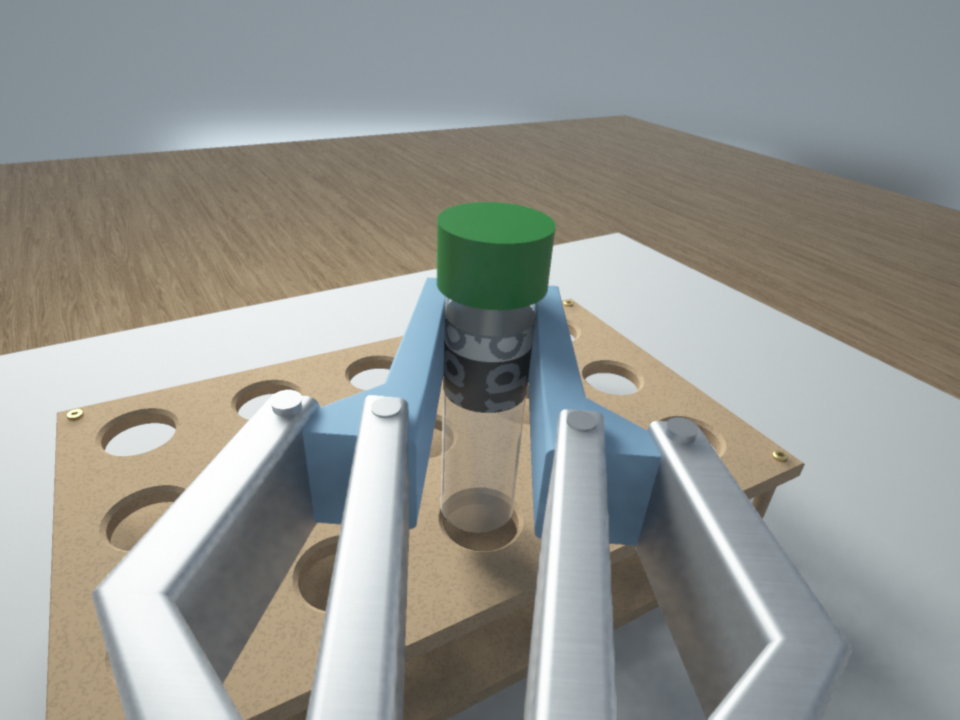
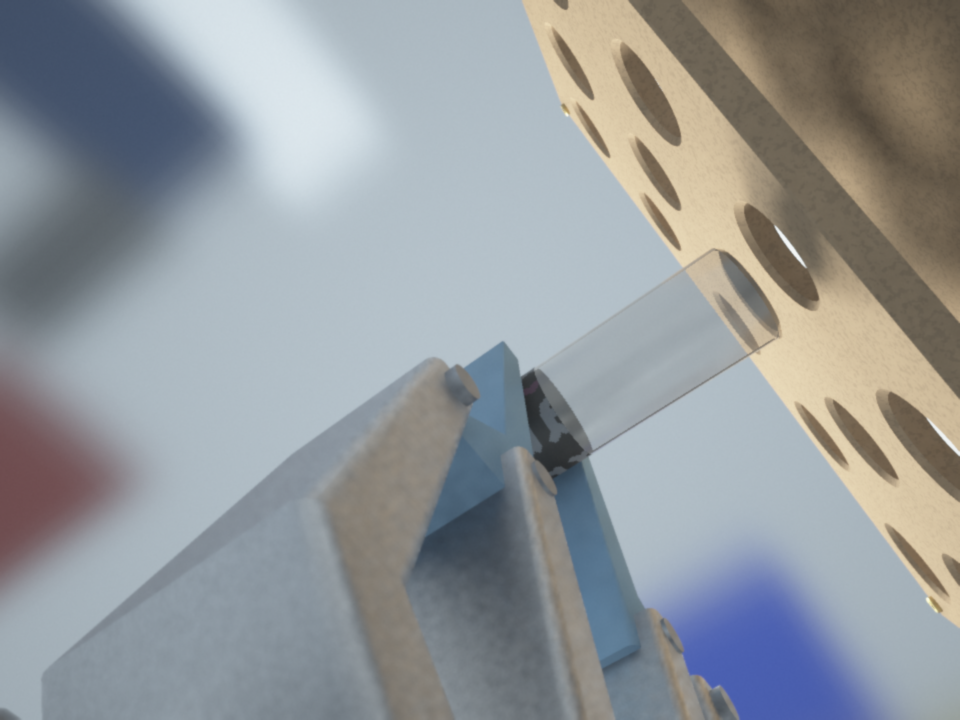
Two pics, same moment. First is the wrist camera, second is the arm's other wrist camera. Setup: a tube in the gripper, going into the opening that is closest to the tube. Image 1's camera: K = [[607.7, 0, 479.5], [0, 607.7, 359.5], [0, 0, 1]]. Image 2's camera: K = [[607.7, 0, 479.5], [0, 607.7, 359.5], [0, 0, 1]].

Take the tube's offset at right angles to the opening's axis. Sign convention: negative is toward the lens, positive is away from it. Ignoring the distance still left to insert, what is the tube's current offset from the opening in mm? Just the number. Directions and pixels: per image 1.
-3.0

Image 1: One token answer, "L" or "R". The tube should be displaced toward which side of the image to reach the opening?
R

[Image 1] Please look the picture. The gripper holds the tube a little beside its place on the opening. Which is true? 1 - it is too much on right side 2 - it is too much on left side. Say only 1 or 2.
2

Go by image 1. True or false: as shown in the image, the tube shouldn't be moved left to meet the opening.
True
